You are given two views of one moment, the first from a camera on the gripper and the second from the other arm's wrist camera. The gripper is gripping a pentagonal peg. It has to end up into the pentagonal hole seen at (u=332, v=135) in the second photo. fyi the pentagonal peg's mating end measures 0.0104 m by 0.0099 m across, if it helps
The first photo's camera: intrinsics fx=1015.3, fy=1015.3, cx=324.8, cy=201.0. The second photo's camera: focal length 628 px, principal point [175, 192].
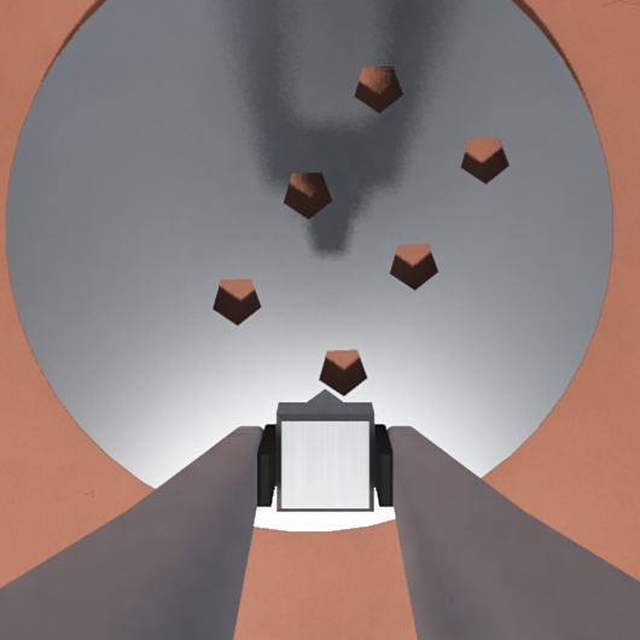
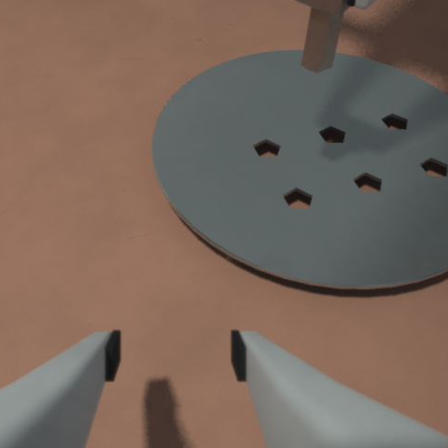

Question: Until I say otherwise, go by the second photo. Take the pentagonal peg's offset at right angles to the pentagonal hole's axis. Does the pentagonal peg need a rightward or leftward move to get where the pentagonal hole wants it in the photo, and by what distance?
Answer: Rightward, 11.9 mm

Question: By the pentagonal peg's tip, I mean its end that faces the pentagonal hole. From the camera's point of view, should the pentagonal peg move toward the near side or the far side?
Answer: Toward the far side.
